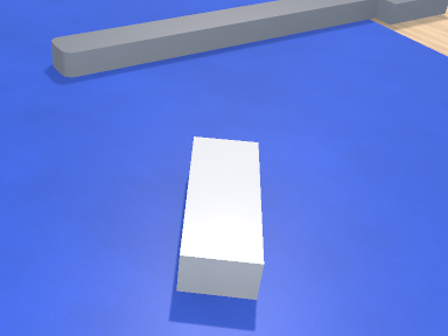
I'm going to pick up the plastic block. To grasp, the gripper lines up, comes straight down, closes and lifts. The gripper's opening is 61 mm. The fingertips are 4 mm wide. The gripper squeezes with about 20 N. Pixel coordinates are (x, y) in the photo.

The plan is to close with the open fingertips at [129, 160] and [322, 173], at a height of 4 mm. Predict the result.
It's held firmly, and lifts cleanly.
